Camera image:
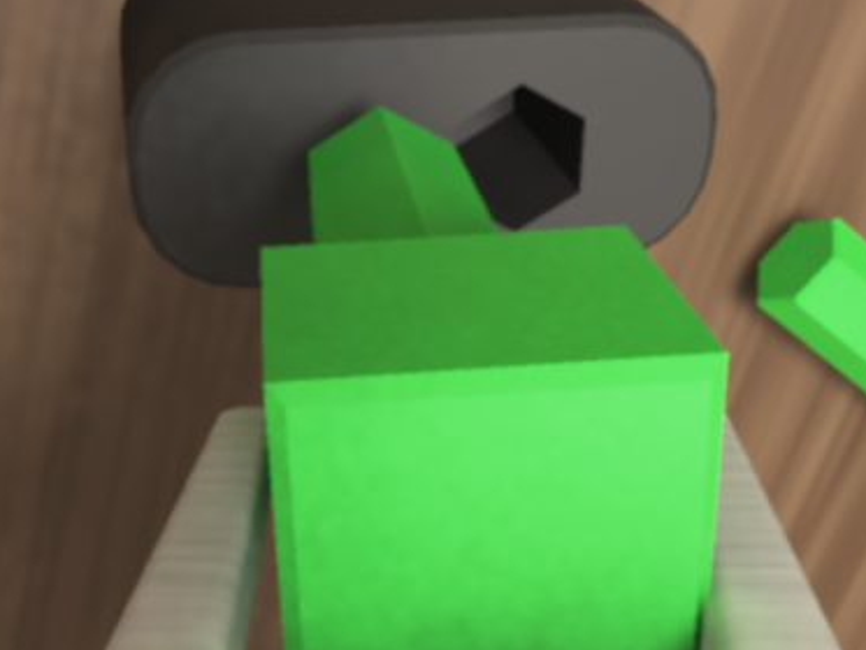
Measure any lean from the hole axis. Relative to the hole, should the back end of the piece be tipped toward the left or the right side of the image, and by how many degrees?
Toward the right side, 5 degrees
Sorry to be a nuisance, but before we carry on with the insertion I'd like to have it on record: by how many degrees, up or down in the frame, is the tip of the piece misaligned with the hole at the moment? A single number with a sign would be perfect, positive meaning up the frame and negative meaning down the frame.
-5°
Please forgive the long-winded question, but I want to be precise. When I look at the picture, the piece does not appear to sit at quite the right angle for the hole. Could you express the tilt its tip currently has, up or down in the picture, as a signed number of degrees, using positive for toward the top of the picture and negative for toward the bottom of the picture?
-5°
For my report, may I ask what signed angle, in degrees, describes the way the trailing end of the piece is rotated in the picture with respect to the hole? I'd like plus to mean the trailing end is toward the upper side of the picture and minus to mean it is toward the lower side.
+5°
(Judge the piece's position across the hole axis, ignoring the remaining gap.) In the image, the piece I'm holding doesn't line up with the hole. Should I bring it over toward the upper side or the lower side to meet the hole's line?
lower
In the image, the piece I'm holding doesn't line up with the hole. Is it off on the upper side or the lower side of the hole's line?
upper
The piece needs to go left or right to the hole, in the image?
Right
